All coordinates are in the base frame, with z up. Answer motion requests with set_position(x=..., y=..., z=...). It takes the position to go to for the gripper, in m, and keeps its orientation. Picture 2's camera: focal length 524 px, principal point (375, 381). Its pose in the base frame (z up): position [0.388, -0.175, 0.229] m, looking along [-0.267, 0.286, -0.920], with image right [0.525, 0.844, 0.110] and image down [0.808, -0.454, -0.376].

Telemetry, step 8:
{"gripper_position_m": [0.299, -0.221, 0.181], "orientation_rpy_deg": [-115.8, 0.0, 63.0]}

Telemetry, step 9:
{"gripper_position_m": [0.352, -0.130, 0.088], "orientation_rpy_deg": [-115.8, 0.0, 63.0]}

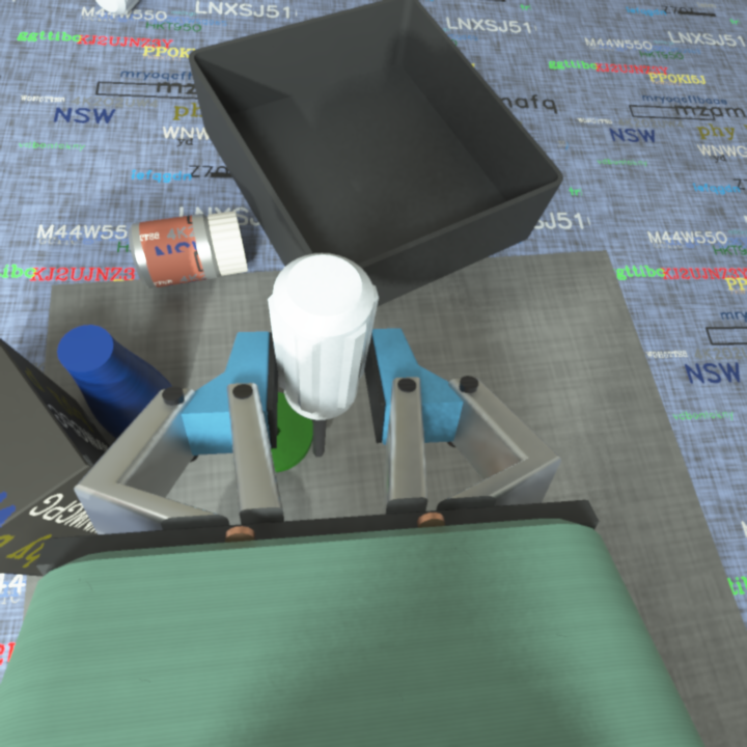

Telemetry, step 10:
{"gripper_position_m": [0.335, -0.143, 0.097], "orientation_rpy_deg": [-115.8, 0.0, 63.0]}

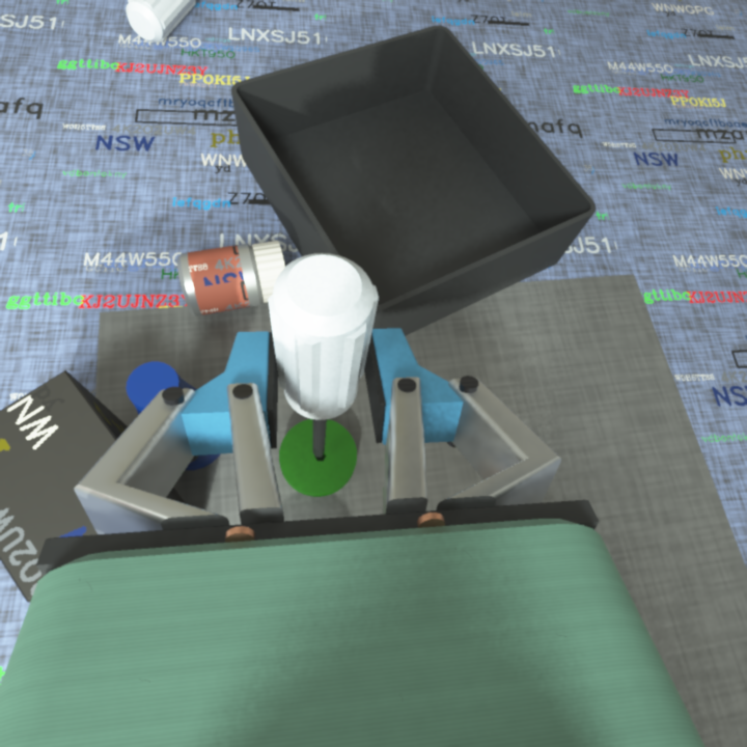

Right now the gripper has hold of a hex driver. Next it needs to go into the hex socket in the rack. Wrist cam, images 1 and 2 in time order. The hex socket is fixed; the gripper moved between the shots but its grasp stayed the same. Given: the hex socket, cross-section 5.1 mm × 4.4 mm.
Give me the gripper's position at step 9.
[0.352, -0.130, 0.088]

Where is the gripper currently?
[0.335, -0.143, 0.097]

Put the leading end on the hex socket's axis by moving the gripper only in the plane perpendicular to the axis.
set_position(x=0.334, y=-0.142, z=0.097)
